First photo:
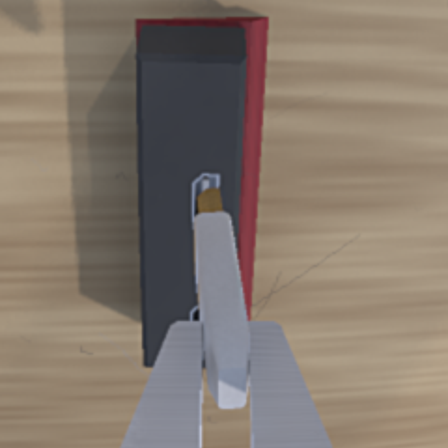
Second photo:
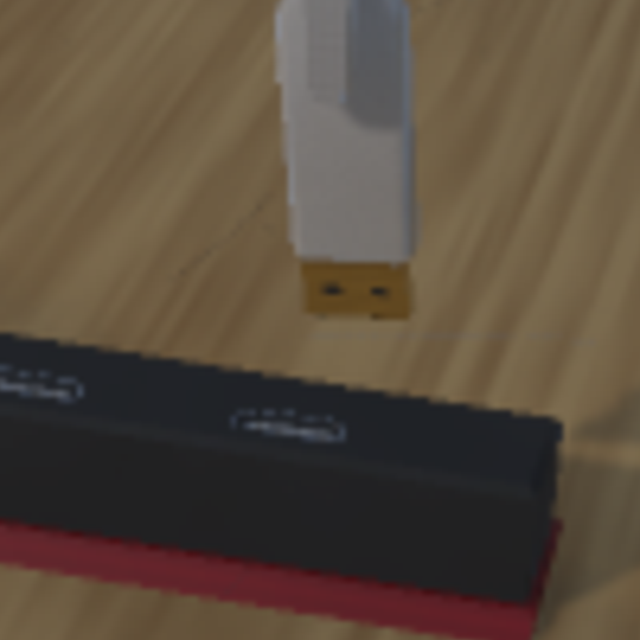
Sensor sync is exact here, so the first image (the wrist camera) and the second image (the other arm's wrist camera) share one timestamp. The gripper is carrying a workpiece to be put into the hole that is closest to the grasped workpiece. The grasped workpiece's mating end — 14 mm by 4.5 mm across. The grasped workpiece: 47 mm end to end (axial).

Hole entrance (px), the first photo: (205, 202)
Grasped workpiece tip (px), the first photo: (208, 214)
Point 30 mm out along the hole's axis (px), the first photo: (202, 282)
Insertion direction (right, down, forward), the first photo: [0.00, -0.52, 0.85]
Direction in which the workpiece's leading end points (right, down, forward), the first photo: [-0.10, -0.59, 0.80]
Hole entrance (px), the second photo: (290, 424)
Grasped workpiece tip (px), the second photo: (360, 310)
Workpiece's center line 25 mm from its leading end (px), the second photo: (349, 136)
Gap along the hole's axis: 19.0 mm
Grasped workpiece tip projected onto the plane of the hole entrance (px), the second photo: (353, 436)
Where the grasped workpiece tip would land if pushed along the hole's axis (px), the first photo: (209, 168)
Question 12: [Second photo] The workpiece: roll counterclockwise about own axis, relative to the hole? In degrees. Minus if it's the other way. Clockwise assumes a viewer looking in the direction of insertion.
2.1
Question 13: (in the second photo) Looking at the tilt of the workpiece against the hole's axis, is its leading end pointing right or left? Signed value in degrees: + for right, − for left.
5.7
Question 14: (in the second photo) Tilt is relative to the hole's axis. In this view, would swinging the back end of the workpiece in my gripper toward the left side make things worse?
Yes
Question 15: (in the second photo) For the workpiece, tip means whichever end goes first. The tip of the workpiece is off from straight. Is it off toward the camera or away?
away
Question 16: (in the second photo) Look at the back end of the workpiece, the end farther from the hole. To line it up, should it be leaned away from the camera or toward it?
Away
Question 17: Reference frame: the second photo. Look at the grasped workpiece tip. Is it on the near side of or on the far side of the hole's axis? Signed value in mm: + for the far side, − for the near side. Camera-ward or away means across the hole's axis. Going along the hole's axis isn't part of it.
-2.7
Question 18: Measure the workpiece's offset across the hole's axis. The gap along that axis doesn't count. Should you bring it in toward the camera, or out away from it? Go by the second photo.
Out away from it
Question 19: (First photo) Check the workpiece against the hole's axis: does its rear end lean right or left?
Right
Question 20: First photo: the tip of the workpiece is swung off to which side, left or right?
left
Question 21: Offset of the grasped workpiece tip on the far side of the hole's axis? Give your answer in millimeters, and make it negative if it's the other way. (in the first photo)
-9.2
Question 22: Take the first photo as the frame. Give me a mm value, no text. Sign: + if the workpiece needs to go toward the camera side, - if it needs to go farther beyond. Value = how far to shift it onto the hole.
-9.2
